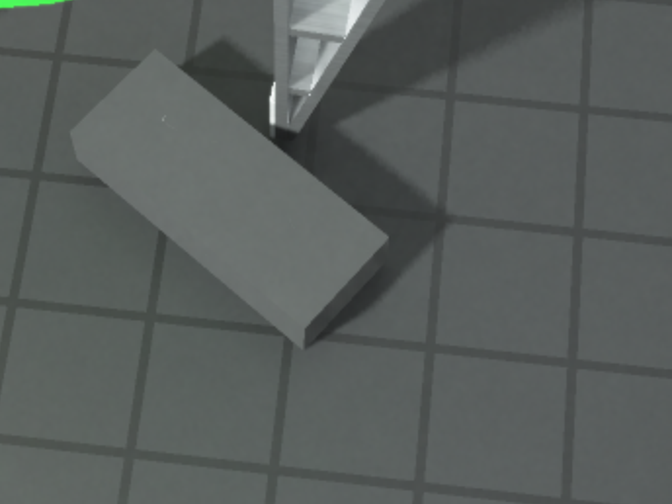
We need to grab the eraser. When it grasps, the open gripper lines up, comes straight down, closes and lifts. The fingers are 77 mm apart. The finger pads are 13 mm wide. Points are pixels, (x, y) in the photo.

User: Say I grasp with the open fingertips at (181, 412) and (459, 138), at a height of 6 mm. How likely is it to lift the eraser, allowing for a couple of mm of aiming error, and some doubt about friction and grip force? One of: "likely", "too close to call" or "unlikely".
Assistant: likely
